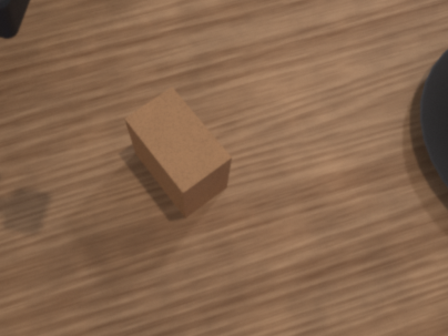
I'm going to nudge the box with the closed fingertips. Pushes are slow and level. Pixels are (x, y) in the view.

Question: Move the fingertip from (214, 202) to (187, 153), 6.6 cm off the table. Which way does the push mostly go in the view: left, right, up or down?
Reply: up

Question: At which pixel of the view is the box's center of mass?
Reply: (179, 155)

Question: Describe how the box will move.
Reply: It slides along with almost no turn.
